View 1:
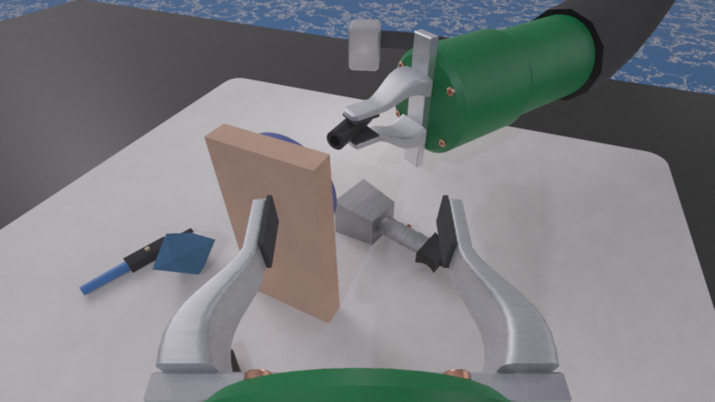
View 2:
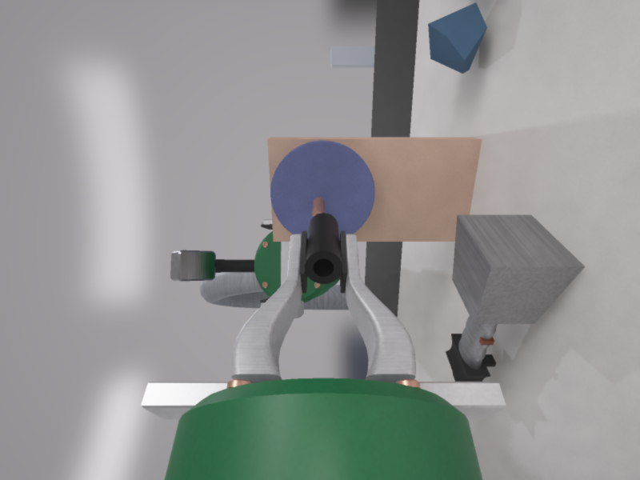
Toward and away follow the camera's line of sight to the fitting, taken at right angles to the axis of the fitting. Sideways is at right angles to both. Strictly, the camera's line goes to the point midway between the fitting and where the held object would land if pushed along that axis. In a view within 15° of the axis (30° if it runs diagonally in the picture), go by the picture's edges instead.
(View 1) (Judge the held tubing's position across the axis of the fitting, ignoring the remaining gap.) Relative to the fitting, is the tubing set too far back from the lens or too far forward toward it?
Too far back from the lens, 3.2 mm.

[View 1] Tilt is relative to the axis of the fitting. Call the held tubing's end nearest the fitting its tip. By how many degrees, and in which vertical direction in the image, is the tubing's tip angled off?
2° up

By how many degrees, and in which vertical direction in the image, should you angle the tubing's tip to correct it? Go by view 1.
2° down
